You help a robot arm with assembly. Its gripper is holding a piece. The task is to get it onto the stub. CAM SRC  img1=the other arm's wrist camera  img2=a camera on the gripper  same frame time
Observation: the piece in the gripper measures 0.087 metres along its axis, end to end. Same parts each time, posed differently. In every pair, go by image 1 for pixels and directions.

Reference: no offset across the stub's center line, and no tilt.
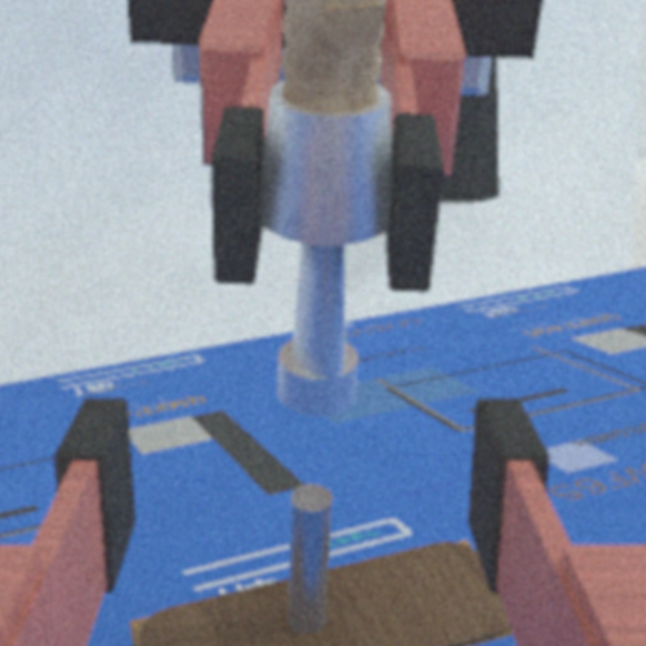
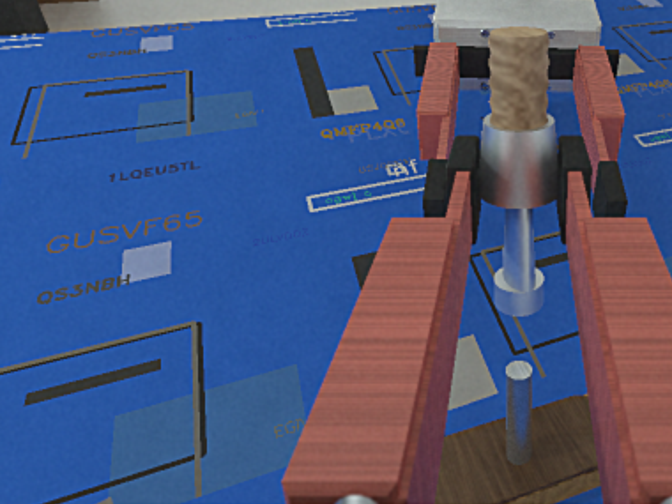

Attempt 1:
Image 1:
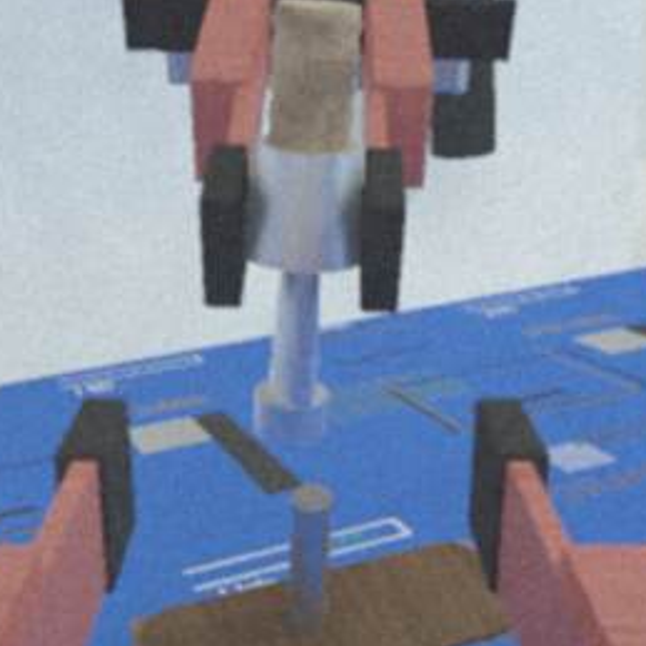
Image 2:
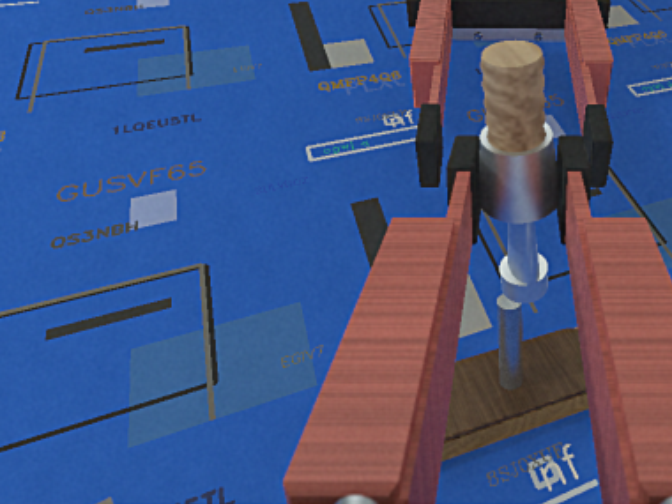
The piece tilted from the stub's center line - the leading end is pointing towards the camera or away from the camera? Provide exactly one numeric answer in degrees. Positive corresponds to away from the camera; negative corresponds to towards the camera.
-10

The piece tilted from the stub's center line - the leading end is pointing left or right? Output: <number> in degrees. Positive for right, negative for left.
-2

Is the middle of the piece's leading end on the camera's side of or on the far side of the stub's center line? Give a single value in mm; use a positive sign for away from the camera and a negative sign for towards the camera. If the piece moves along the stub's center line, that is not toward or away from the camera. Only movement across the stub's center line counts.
7.6
